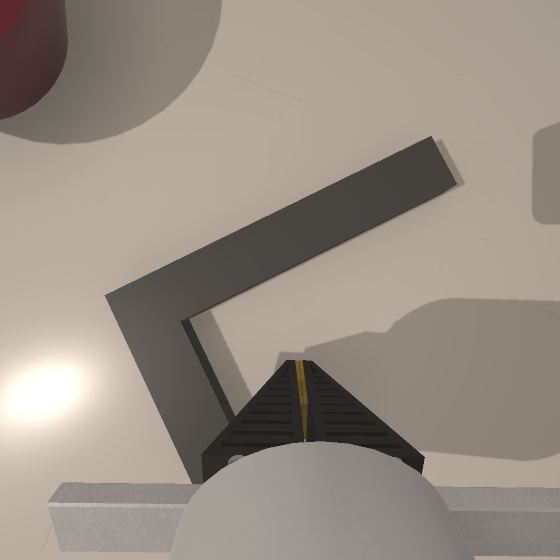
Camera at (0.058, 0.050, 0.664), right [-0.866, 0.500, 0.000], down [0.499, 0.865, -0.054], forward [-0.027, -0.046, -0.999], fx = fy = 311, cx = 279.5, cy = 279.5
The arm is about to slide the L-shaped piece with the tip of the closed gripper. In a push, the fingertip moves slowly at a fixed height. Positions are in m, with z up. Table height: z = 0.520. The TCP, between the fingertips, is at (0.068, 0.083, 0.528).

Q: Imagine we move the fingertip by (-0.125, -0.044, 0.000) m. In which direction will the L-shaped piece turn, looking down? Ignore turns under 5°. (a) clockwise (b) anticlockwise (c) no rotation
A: c

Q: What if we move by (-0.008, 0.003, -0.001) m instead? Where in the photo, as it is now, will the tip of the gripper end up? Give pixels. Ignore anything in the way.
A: (317, 372)

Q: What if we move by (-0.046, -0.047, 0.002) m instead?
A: (335, 229)
